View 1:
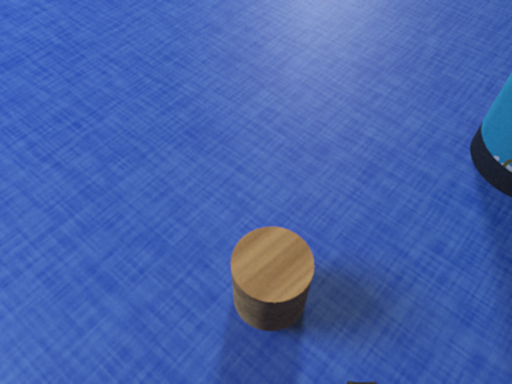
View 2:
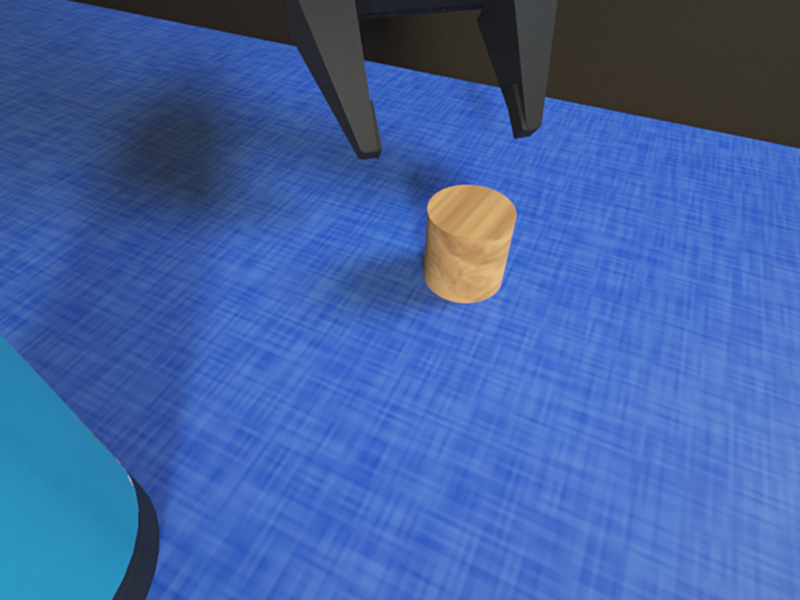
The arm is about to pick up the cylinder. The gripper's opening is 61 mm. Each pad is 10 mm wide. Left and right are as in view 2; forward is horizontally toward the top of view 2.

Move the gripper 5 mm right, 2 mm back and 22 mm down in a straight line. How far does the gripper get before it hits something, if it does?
All the way
